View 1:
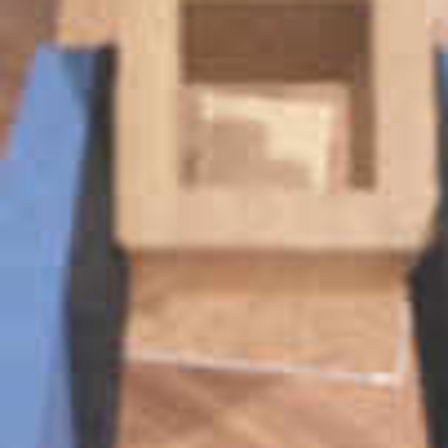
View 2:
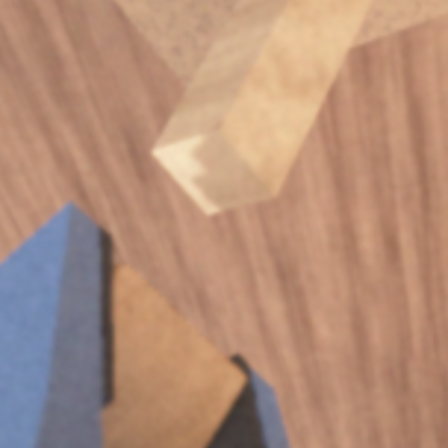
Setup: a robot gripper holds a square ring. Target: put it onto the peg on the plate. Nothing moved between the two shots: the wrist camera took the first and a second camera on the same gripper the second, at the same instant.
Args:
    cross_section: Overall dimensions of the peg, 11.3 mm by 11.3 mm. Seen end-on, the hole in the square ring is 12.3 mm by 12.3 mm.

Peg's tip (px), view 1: (262, 163)
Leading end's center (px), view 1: (264, 165)
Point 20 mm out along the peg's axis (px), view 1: (266, 150)
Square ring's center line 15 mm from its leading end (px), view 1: (272, 116)
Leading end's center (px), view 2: (139, 325)
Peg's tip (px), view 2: (212, 174)
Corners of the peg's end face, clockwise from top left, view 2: (151, 151), (219, 129), (275, 197), (207, 214)
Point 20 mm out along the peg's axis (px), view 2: (144, 302)
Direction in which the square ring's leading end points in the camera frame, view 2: [0.53, -0.79, 0.32]
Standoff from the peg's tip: 23.4 mm
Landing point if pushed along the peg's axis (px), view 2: (220, 172)
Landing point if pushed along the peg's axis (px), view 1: (260, 178)

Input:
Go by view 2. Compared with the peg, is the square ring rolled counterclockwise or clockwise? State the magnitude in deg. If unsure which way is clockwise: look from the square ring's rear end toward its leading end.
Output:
5.4 deg counterclockwise

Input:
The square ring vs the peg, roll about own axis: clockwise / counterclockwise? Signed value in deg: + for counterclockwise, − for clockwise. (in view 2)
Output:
5.4

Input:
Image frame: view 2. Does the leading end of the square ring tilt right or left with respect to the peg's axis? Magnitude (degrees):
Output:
5.1 deg right

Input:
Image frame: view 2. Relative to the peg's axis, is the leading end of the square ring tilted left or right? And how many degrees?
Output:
5.1 deg right

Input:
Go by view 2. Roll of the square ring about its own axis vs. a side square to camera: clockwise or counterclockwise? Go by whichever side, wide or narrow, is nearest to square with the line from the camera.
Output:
Clockwise

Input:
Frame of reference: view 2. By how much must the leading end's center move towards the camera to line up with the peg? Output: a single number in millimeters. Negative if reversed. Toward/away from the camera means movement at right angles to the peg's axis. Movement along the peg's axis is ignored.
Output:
-1.1

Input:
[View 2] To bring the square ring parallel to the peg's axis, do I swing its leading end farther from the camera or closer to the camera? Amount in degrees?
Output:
8.0 deg farther

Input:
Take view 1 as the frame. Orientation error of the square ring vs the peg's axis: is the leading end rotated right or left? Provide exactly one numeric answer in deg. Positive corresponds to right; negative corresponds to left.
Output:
-0.9
